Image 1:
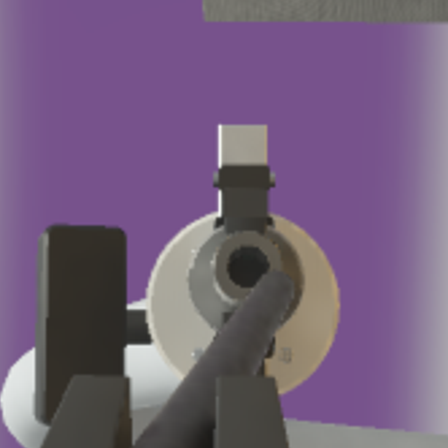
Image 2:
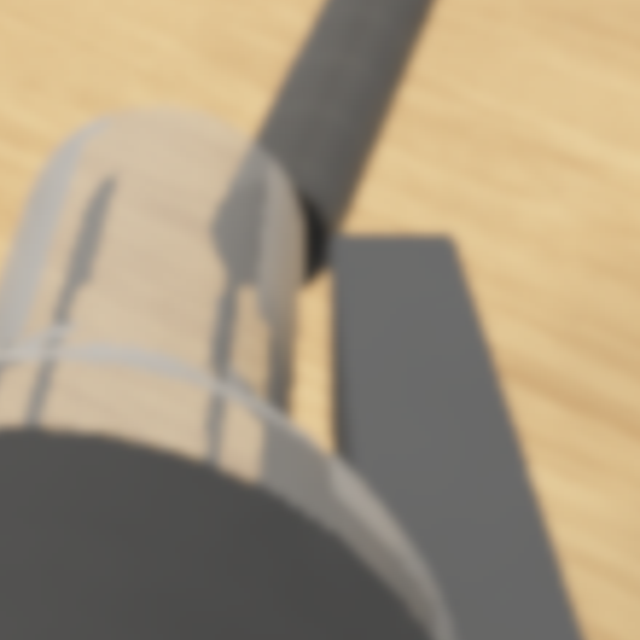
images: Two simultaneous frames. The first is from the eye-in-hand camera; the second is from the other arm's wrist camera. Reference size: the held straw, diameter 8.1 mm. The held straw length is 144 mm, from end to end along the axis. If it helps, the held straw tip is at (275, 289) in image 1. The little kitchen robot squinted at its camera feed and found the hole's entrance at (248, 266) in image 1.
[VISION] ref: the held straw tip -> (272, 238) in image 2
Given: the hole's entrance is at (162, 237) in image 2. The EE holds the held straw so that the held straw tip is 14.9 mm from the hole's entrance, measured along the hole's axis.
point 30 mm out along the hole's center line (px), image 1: (249, 257)
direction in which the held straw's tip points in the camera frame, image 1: [0.13, -0.11, 0.99]
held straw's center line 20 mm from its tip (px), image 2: (332, 106)
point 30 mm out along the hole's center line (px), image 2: (195, 78)
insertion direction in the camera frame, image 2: [-0.04, 0.26, -0.96]
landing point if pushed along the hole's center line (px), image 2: (263, 332)
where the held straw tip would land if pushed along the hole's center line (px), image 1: (273, 292)
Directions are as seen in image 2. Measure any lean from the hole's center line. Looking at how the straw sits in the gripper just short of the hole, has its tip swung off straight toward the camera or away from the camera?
Its tip has swung 8.1° away from the camera.
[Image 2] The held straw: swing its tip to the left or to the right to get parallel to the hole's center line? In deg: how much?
9.2 deg right
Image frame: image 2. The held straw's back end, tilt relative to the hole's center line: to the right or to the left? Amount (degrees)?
9.2 deg right
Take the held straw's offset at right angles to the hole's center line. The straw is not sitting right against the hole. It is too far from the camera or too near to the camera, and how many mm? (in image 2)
Too far from the camera, by 4.8 mm.
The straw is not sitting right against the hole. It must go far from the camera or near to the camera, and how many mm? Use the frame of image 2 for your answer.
Near to the camera, by 4.8 mm.
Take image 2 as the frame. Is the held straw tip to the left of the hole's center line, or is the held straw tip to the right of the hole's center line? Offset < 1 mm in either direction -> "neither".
right
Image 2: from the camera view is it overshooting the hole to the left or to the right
to the right
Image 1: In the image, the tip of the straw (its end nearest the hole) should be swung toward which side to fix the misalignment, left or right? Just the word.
left
